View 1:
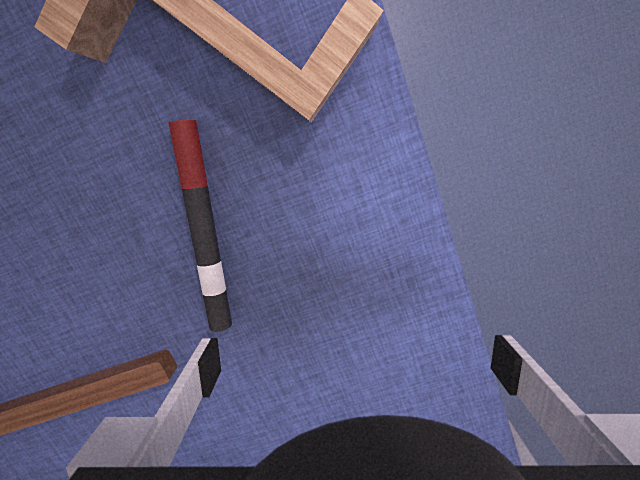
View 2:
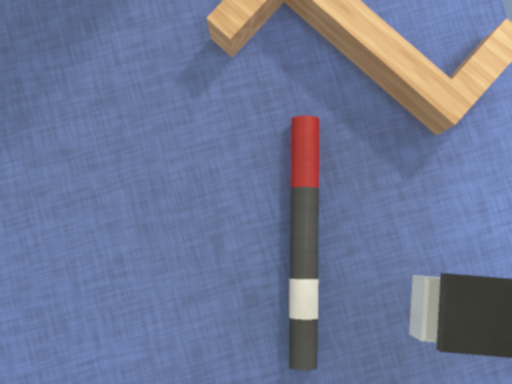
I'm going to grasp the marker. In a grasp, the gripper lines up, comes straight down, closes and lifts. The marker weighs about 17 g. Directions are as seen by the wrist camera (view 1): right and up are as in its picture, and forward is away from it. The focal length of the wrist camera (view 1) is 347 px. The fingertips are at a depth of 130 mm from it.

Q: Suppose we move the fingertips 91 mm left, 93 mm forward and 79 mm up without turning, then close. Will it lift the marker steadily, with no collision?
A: Yes

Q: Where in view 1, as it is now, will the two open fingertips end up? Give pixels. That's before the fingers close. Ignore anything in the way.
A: (120, 184) and (277, 181)

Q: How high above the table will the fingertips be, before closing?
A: 6 mm
